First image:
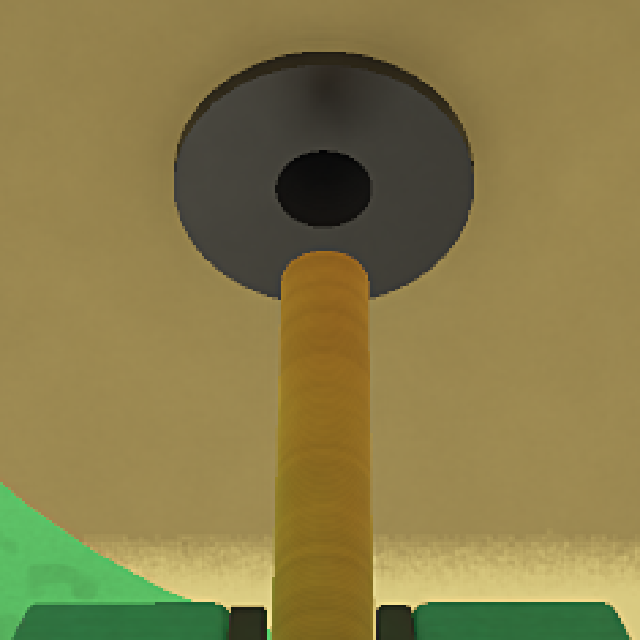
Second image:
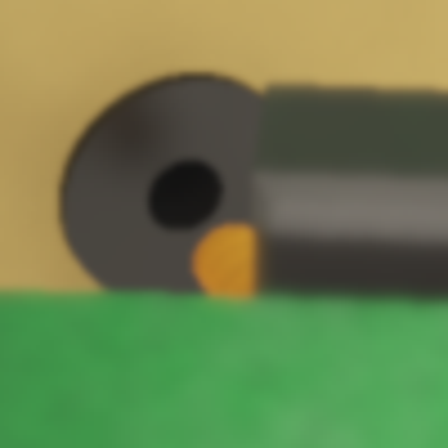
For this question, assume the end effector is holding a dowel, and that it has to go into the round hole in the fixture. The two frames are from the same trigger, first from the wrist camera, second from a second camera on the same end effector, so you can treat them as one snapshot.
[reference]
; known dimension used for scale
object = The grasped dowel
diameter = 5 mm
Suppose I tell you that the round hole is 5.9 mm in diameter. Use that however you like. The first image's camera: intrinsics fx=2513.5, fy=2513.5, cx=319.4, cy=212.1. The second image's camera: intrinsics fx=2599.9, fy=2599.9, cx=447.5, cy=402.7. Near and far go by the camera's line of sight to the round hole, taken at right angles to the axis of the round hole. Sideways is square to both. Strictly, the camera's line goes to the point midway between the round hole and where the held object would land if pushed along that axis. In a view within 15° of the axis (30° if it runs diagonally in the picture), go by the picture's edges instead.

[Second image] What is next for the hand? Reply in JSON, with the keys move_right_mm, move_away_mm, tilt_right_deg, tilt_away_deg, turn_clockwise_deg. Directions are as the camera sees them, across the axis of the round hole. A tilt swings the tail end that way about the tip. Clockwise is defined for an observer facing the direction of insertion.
{"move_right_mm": 0.2, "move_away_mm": 0.2, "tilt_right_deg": 0, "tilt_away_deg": 0, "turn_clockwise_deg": 0}
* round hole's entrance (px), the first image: (323, 189)
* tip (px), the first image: (324, 284)
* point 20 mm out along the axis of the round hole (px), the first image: (324, 412)
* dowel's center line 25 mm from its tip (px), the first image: (323, 604)
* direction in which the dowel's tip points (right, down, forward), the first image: [0.00, -0.61, 0.79]
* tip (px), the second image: (228, 257)
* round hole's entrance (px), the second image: (185, 195)
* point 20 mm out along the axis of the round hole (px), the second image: (289, 331)
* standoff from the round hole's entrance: 9 mm
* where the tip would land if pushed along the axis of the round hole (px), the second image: (181, 195)
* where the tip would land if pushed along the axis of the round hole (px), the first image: (324, 185)
